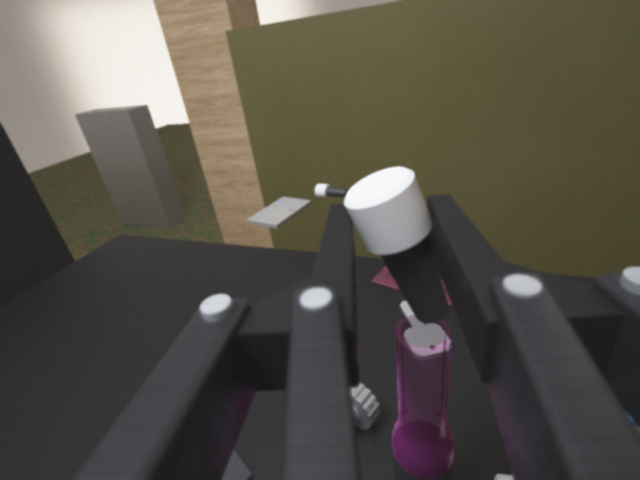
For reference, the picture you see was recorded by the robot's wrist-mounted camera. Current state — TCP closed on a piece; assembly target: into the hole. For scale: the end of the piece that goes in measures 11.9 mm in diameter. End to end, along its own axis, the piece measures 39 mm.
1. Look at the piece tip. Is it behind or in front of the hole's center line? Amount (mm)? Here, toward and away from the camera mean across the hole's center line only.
In front, 1.5 mm
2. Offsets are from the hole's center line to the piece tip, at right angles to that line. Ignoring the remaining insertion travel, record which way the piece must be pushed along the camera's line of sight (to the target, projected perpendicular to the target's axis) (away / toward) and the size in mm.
Away, 1.5 mm
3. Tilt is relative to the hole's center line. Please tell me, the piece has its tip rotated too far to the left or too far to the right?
Too far to the right.
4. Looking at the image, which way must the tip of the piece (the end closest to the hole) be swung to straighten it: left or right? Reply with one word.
left
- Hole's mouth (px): [423, 331]
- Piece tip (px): [431, 310]
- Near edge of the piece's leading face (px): [432, 323]
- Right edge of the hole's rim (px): [446, 333]
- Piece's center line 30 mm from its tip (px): [391, 218]
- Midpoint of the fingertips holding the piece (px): [389, 222]
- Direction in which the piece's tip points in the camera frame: [0.44, 0.80, 0.41]
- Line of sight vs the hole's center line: 46.6°
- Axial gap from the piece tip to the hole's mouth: 9.1 mm
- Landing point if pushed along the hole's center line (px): [431, 336]
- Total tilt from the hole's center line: 18.7°
